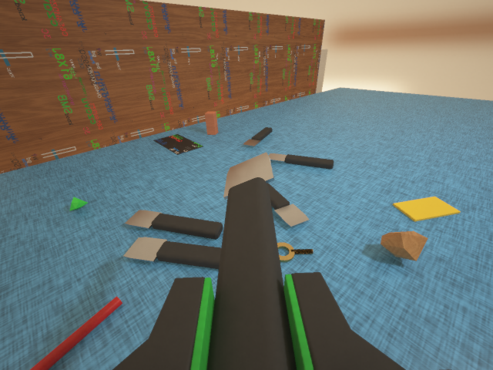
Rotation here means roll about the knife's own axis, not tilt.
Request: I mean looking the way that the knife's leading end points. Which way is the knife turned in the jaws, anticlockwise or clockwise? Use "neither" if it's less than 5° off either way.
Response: anticlockwise
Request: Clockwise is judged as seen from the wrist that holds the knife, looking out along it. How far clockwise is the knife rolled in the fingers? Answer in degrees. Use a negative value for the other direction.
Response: -24
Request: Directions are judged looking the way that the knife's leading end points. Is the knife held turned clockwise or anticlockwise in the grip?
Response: anticlockwise
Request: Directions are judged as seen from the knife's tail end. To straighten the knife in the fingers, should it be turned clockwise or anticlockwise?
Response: clockwise
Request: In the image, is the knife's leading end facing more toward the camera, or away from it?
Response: away
